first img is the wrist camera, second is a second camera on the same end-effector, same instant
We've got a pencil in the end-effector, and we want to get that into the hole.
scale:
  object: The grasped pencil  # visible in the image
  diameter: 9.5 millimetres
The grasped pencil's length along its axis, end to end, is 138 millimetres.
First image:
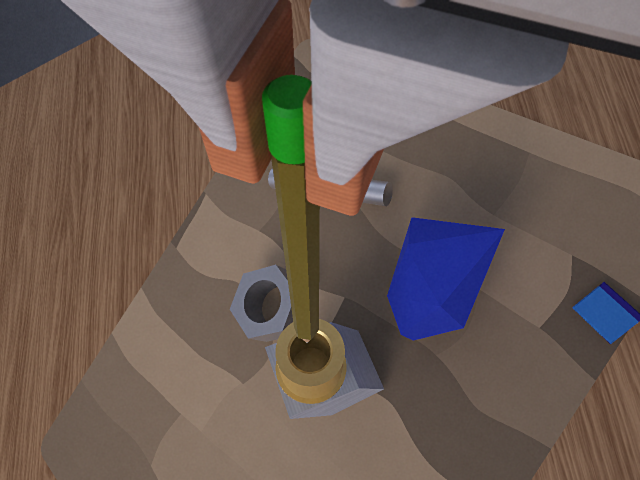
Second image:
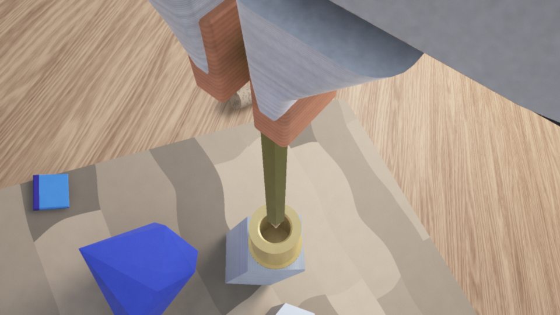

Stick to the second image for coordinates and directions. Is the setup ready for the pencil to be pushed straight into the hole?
Yes. It's lined up and straight, so guide it straight in.
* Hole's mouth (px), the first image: (310, 350)
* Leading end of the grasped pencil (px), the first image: (307, 341)
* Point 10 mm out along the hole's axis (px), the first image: (309, 344)
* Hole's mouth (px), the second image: (275, 227)
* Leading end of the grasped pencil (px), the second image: (275, 227)
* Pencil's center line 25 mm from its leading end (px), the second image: (275, 210)
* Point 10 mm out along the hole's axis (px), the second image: (275, 221)
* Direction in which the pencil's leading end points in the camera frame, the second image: [0.00, 0.47, 0.88]
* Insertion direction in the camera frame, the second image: [-0.01, 0.47, 0.88]
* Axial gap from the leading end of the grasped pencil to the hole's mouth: 7 mm
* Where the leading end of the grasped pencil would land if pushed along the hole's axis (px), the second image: (275, 231)
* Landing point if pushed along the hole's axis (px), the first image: (307, 346)
